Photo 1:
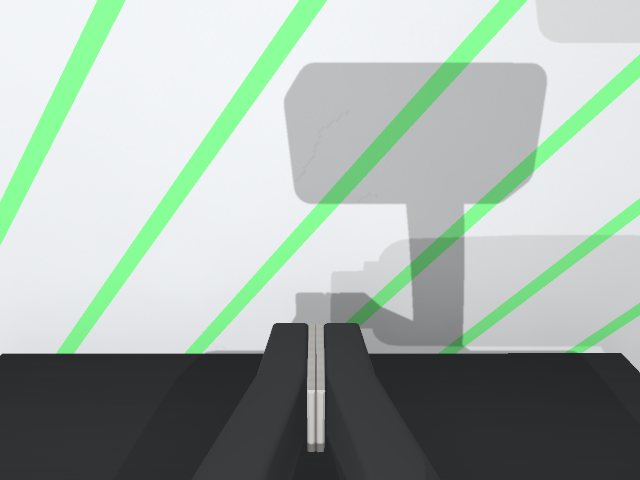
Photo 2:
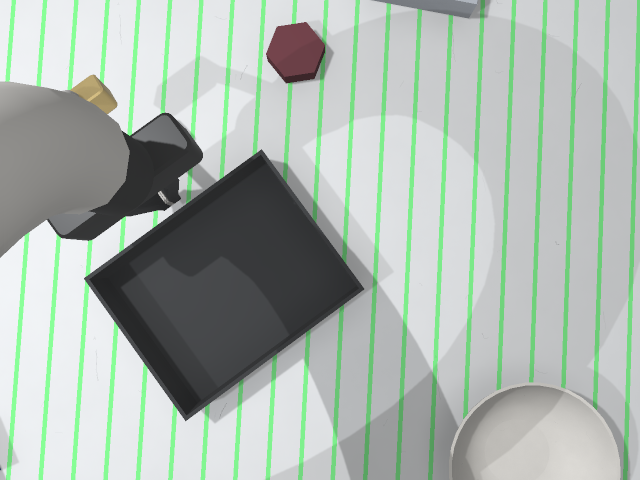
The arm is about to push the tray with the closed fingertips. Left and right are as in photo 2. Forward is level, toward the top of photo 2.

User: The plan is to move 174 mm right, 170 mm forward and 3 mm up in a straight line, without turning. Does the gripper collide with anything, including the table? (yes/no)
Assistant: no
